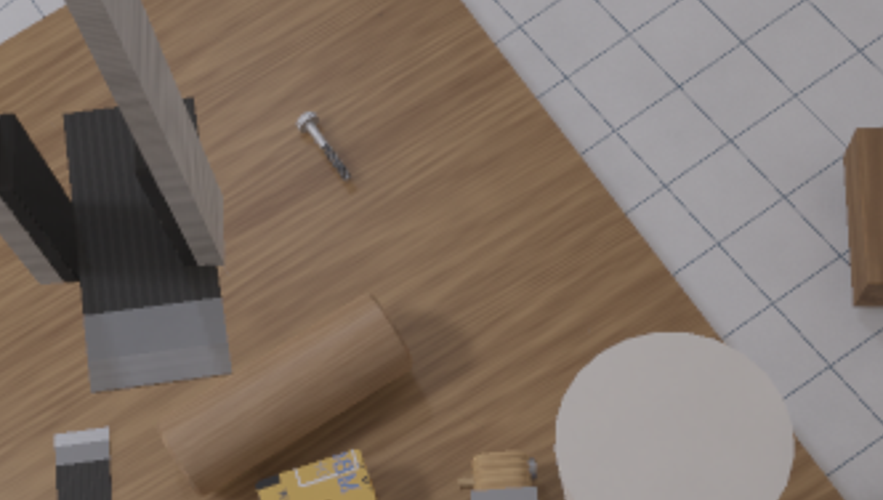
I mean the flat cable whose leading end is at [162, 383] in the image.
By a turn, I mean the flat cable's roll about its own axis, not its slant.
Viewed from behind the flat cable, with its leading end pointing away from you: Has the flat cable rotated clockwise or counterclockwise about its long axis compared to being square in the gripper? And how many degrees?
Counterclockwise, 8 deg
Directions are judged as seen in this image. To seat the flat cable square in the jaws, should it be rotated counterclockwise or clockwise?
Counterclockwise
